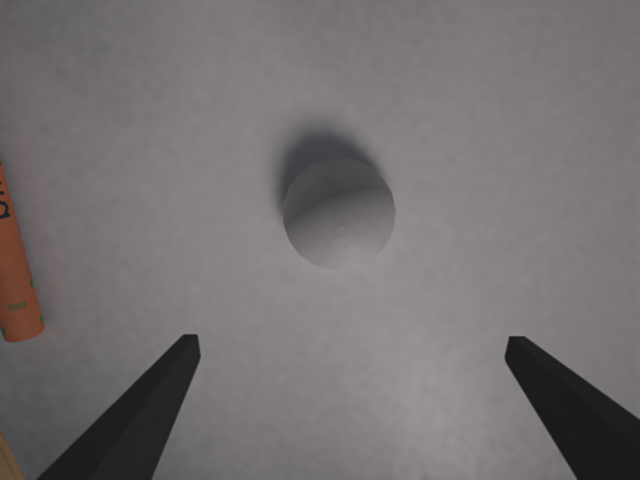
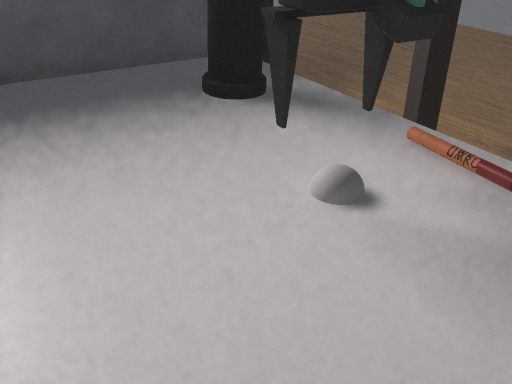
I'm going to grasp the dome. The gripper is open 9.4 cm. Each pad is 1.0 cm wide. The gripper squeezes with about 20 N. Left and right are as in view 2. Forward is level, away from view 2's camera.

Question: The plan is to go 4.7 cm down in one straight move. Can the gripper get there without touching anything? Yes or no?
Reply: Yes
